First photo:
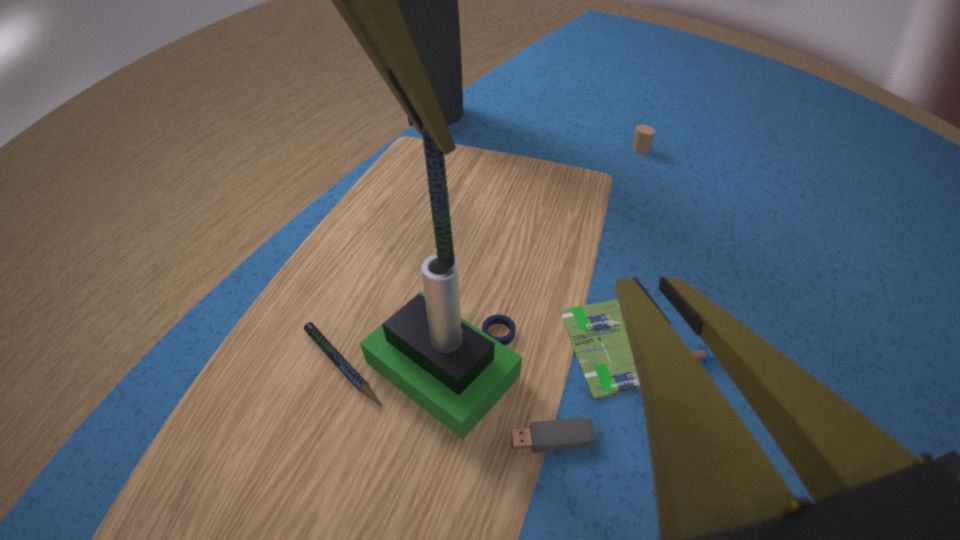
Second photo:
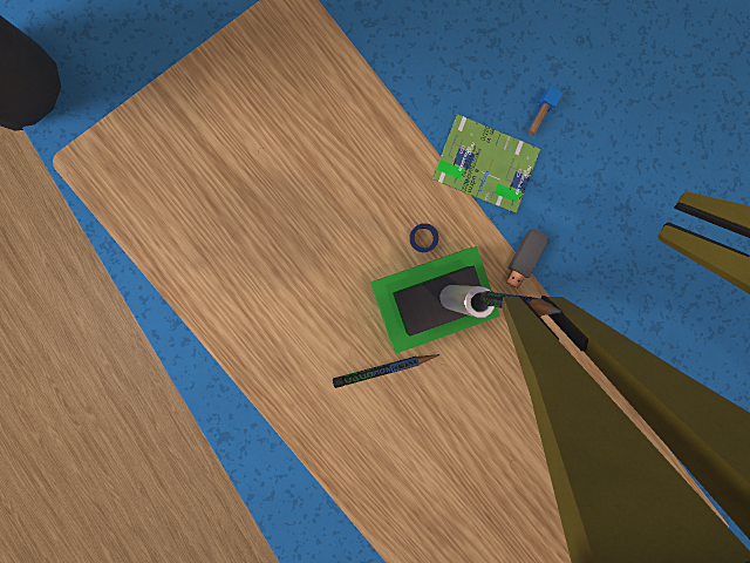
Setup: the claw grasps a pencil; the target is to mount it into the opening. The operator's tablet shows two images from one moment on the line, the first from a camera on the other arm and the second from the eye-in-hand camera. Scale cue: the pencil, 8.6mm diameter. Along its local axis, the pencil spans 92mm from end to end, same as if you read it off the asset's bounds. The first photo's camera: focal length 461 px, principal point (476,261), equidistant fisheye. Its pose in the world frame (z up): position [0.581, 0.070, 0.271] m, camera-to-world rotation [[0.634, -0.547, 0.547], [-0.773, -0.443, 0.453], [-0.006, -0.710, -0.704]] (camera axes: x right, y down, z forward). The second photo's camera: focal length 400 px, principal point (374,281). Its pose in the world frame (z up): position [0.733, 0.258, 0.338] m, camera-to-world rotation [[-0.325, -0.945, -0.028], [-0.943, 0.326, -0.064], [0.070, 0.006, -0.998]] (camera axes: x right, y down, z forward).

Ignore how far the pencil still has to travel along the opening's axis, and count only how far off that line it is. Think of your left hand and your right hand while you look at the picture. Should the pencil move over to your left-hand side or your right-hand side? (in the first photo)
It should move over to the left-hand side.
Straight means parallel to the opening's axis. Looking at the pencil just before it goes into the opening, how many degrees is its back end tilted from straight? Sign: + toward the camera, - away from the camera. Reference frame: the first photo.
-4°
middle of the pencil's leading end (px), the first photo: (446,264)
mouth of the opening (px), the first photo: (439,266)
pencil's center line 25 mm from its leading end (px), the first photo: (442,224)
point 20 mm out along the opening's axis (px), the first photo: (436,236)
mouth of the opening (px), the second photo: (480,302)
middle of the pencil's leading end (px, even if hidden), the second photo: (486,298)
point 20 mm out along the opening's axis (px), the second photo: (492,304)
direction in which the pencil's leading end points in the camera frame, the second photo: [0.00, -0.01, 1.00]
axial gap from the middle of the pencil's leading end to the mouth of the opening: 2.4 mm
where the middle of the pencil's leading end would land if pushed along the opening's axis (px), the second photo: (485,297)
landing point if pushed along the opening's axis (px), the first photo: (446,267)
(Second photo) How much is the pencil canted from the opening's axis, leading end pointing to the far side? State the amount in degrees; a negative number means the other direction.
4
